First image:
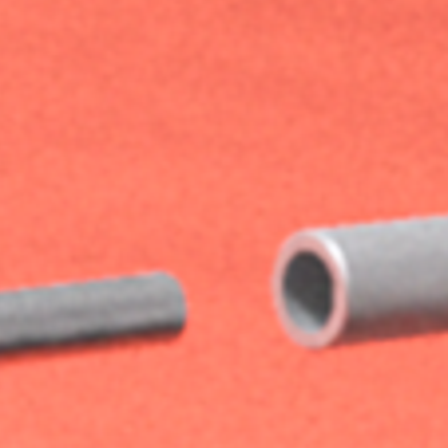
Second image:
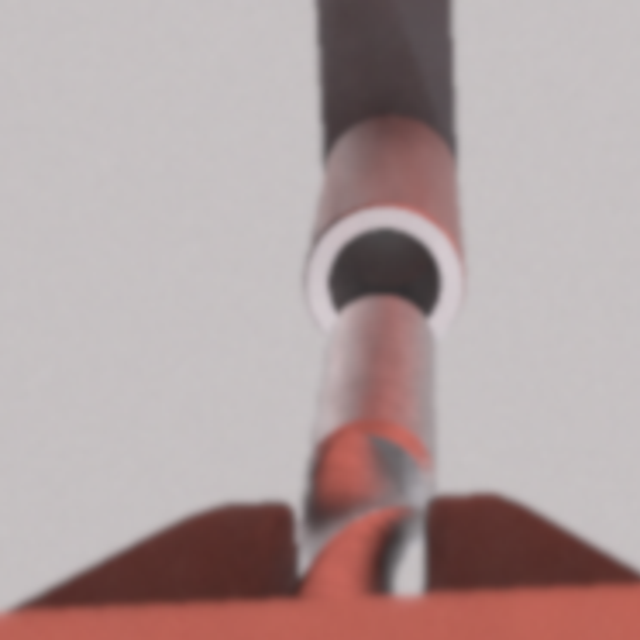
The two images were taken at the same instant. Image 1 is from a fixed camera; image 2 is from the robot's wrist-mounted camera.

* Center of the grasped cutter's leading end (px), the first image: (171, 307)
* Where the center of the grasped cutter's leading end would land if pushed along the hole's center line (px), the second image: (385, 283)
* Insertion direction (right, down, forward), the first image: [0.78, -0.21, 0.59]
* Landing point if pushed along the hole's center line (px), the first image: (308, 291)
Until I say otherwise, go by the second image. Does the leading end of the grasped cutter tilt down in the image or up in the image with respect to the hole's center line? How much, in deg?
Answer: 0 deg
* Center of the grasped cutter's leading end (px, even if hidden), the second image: (381, 345)
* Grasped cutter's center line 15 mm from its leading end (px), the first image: (66, 320)
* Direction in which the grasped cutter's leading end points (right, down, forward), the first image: [0.77, -0.22, 0.60]
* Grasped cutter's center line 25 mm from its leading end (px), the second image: (373, 441)
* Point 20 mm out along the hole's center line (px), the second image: (381, 343)
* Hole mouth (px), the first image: (308, 291)
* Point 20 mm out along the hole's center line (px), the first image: (175, 307)
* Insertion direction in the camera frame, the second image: [-0.03, -0.16, 0.99]
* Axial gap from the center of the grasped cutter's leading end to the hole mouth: 20.6 mm
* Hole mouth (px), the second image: (384, 283)
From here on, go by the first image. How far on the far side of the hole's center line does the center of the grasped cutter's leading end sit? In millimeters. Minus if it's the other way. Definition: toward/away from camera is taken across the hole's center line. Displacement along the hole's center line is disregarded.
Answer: 0.0
